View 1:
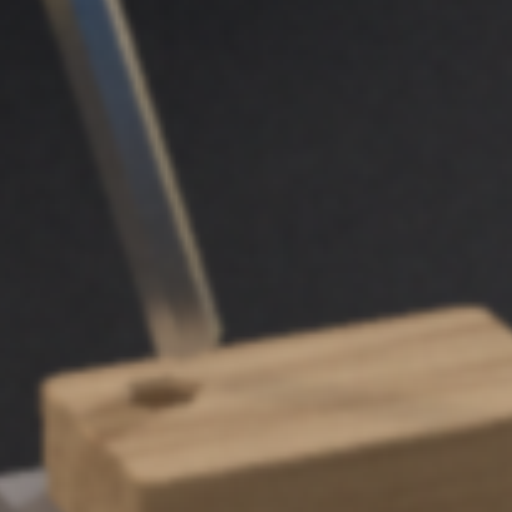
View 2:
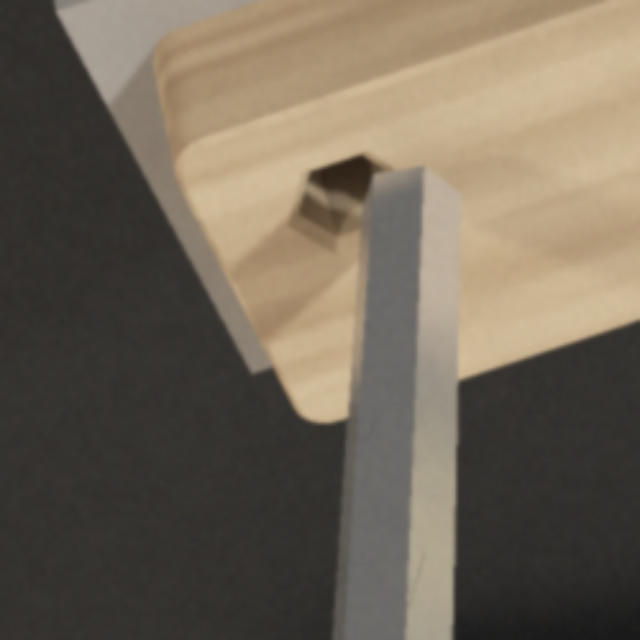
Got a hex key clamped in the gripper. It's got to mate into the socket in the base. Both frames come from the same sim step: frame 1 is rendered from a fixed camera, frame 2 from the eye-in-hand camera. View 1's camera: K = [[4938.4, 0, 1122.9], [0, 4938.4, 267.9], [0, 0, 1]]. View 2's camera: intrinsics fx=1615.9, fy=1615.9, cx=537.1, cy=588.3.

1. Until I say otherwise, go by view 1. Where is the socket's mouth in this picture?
(160, 392)
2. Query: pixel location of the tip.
(191, 346)
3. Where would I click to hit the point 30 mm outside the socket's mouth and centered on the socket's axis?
(150, 116)
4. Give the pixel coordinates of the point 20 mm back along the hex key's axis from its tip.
(136, 175)
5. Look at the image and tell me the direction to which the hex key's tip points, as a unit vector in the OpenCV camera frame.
[0.19, 0.88, 0.44]
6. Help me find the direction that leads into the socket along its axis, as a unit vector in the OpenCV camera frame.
[-0.03, 0.94, 0.35]
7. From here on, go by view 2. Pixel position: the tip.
(411, 198)
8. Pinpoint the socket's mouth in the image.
(351, 204)
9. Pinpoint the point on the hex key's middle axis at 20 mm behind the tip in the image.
(401, 432)
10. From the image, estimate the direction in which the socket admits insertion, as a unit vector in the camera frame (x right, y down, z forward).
[-0.26, -0.80, 0.54]
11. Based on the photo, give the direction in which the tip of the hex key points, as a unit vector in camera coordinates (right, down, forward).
[-0.01, -0.84, 0.54]
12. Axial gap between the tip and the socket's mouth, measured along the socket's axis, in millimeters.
3.6 mm
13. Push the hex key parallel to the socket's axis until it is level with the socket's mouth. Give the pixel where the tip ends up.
(400, 163)
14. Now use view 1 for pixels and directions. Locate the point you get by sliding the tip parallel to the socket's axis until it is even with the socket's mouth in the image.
(192, 378)
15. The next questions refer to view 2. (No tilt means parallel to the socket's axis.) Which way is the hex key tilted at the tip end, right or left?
Right
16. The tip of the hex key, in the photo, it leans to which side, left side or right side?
right
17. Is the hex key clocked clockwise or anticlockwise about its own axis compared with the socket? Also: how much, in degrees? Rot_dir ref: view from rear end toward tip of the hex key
1° anticlockwise
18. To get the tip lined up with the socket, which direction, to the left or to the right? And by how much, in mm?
4.1 mm left
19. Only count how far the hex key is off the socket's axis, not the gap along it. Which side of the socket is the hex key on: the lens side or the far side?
the lens side
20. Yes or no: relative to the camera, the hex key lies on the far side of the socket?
No
